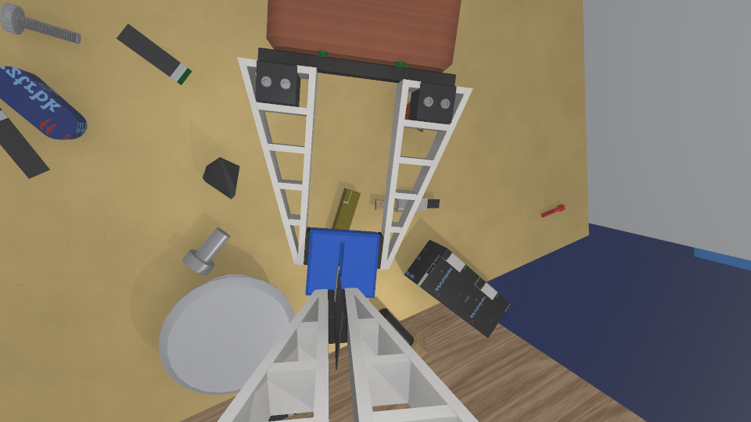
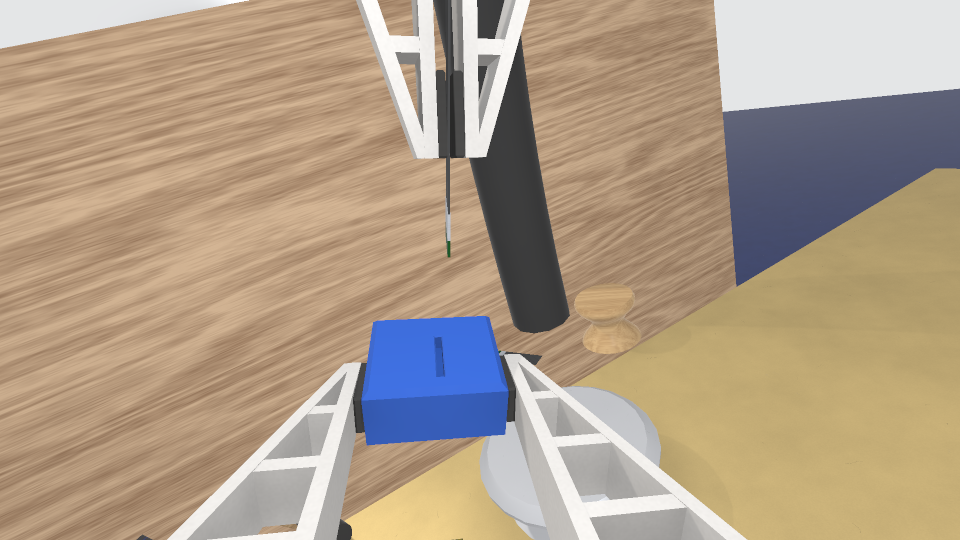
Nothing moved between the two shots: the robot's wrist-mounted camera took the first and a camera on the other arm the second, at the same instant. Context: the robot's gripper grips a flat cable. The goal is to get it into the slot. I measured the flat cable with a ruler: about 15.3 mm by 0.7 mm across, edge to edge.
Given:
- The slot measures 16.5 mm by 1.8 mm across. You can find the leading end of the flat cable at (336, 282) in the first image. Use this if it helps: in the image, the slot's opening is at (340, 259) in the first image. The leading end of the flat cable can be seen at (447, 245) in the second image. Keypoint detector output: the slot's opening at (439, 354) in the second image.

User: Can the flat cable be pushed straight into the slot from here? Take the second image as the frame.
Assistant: Not yet. Swing the flat cable's rear end 3 degrees toward the camera, pivoting on its tip. Shift the flat cable 2.3 mm left and 4.4 mm toward the camera. Then push it straight in.
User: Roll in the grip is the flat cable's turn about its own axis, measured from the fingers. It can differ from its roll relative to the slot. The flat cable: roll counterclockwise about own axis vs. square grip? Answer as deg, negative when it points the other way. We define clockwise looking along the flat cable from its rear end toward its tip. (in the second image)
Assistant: -7
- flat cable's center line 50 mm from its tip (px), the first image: (339, 335)
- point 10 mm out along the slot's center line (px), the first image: (341, 263)
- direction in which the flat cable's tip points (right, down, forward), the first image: [-0.12, -0.09, 0.99]
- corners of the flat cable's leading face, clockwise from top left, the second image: (445, 234), (448, 234), (450, 257), (447, 257)
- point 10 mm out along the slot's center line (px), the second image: (439, 322)
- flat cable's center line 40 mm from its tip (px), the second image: (447, 61)
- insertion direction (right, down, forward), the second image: [-0.03, 0.89, 0.46]
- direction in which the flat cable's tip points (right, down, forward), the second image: [-0.03, 0.91, 0.42]
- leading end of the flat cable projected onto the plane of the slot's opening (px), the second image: (448, 344)
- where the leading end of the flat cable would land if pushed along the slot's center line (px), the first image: (335, 267)
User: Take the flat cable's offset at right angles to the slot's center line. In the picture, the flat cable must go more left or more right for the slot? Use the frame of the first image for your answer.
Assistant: More right
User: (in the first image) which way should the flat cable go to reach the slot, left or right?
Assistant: right
